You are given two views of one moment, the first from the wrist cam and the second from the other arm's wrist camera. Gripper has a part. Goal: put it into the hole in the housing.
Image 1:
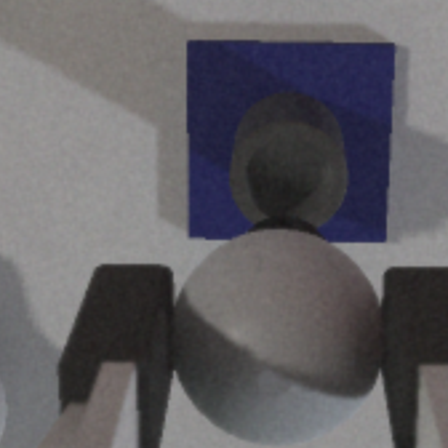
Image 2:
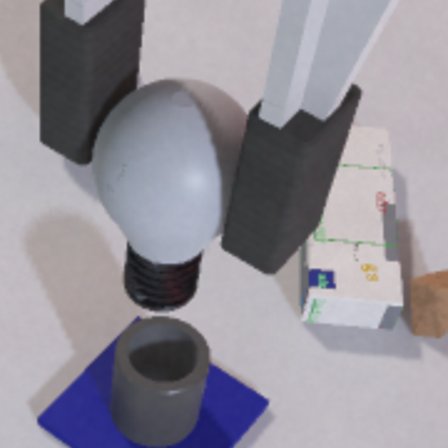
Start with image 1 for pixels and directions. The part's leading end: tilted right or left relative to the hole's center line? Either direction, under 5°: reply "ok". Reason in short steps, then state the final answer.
Leading end at (283, 257)
30 mm back along its center line: (277, 335)
If it were straight, that would be at (281, 339)
The difference has a component of 4.1 px left
At about 7.89 px/mm, that's 4.1 / 7.89 = 0.5 mm
Its rear end leans asin(0.5 / 30) = 1° that way, so its leading end points right
Answer: ok
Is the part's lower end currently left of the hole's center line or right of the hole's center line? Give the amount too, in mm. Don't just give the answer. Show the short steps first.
Leading end at (283, 257), hole at (288, 179)
Gap along the axis ≈ 26.1 mm
Pushed straight in, it lands at (284, 203)
Its miss has a component of 4.0 px left
Scale that way ≈ 5.97 px/mm
Offset = 4.0 / 5.97 = 0.7 mm
Answer: 0.7 mm left
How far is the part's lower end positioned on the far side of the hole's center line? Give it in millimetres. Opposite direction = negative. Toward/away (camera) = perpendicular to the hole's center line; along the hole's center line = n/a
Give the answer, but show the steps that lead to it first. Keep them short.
Image 1: leading end at (283, 257), hole at (288, 179)
Image 2: leading end at (159, 285), hole at (163, 353)
Let g be the gap along the axis, d the offset away from image 1's camera, and s the offset to the right in image 1
s ≈ -0.7 mm
In image 1 it looks 11.6 mm out along the axis: 0.29 g + 0.96 d + 0.01 s = 11.6
In image 2 it looks 12.4 mm out along the axis: 0.58 g - 0.72 d - 0.39 s = 12.4
Solving: g = 26.1 mm, d = 4.2 mm
Answer: 4.2
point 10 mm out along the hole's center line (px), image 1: (288, 197)
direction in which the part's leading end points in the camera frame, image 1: [0.05, -0.31, 0.95]
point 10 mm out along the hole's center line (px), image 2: (167, 324)
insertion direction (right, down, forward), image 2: [0.01, 0.56, 0.83]
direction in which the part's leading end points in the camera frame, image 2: [0.02, 0.58, 0.82]
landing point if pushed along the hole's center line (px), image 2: (148, 364)
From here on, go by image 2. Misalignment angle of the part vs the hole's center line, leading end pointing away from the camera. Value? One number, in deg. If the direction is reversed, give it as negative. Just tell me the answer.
-1
